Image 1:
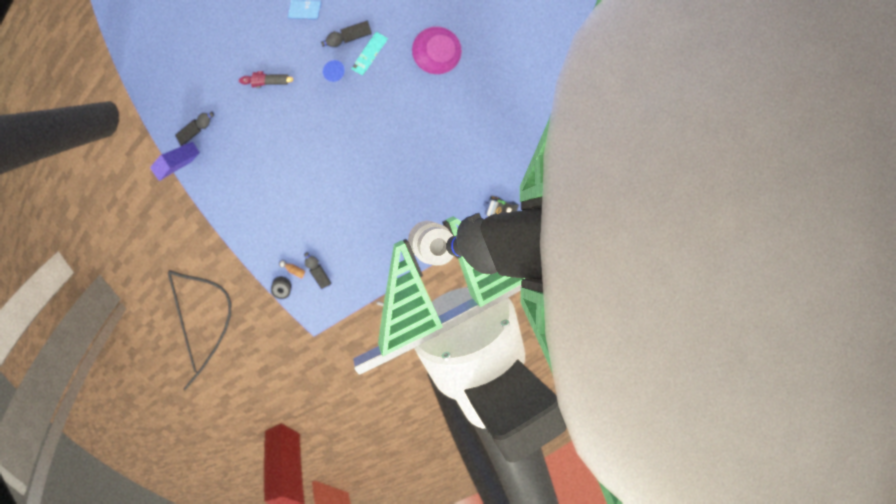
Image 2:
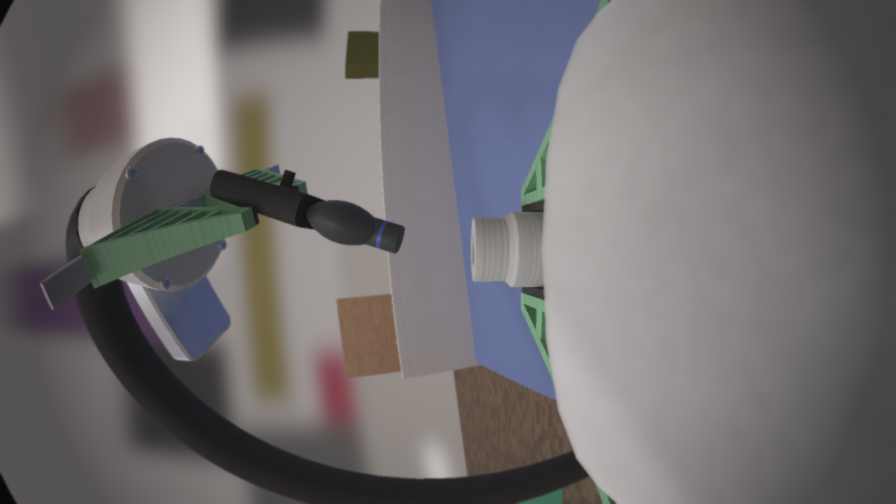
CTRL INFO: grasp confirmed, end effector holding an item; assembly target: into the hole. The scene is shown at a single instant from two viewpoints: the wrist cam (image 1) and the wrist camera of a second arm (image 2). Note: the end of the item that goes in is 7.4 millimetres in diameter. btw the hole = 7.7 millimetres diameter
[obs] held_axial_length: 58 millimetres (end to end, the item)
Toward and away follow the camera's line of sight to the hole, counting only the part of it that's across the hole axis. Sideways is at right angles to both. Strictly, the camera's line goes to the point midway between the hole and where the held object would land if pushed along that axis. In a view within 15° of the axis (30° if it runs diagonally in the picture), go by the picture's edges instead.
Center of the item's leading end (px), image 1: x=454, y=245
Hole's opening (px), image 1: x=438, y=247
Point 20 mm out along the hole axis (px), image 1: x=452, y=256
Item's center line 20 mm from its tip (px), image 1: x=488, y=245
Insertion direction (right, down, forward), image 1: [-0.31, -0.17, 0.93]
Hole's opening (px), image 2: x=473, y=249
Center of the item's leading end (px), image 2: x=400, y=240
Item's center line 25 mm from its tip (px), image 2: x=314, y=213
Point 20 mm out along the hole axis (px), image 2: x=390, y=249
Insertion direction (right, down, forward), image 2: [1.00, 0.00, 0.03]
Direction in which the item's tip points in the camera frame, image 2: [0.96, 0.29, -0.01]
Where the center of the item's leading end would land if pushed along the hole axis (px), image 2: x=472, y=240
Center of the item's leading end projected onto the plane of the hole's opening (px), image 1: x=441, y=238
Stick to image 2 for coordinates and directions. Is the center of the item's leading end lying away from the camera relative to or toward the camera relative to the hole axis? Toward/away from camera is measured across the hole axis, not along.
Away
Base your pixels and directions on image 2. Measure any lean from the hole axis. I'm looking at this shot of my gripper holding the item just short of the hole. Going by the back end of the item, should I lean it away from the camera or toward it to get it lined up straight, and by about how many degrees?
Toward the camera, 2.5°
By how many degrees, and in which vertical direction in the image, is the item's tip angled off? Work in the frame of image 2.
16.8° down
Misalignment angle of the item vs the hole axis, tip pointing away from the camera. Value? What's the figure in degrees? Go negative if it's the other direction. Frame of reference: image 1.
-8.0
